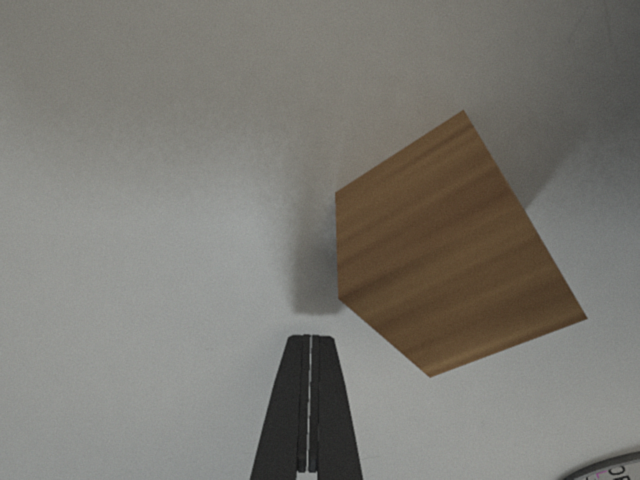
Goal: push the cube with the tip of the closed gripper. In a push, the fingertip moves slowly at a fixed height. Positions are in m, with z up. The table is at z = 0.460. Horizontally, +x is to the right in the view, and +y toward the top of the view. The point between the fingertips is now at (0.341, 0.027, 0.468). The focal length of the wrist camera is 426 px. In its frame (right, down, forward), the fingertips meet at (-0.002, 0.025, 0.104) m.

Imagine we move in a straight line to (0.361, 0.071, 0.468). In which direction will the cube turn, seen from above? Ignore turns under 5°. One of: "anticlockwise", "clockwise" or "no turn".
clockwise
